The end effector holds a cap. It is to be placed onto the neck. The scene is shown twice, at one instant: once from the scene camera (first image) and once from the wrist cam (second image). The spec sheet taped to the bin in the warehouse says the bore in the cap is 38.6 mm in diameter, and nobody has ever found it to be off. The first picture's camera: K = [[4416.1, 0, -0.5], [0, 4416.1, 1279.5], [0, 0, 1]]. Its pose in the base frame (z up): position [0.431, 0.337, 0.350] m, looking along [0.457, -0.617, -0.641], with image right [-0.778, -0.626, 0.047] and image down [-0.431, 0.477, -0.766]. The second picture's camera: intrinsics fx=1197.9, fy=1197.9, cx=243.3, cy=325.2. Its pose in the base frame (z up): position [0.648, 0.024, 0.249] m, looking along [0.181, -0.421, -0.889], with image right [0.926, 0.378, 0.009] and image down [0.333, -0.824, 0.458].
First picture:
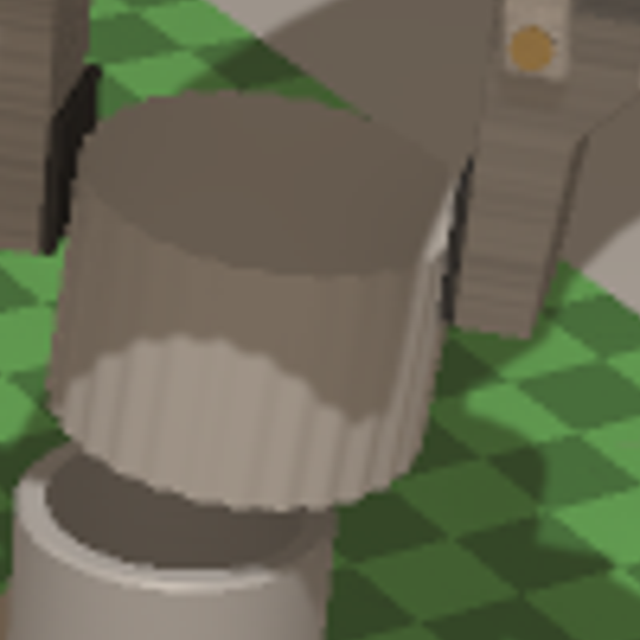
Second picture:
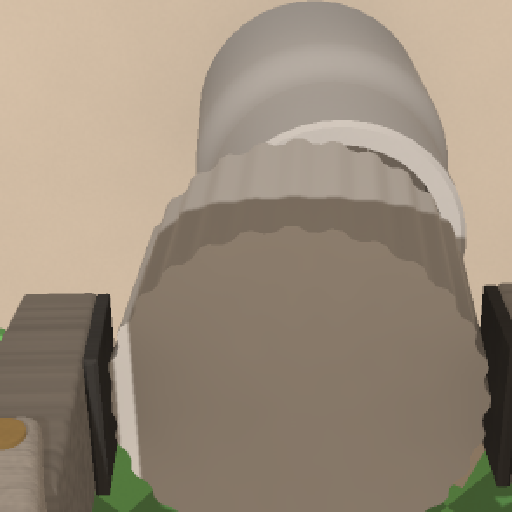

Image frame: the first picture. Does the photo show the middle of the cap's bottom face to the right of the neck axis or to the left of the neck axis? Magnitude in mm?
Right, 5.7 mm
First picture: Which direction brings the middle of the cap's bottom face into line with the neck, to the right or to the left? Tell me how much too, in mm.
Left, 5.7 mm
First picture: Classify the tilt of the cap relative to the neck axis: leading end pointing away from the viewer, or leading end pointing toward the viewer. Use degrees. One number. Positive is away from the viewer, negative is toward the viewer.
0.6
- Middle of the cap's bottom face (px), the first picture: x=234, y=409
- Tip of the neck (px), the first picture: x=176, y=502
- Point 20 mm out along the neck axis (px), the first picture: x=189, y=346
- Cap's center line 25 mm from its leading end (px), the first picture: x=269, y=210
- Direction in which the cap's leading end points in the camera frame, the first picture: [-0.12, 0.75, 0.65]
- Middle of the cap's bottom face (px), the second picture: x=302, y=293
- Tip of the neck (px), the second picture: x=336, y=247
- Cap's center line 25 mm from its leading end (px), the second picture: x=297, y=387
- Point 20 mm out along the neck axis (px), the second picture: x=349, y=309
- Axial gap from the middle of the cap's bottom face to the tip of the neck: 12.6 mm
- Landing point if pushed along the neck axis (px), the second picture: x=297, y=255
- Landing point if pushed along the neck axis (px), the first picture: x=225, y=506
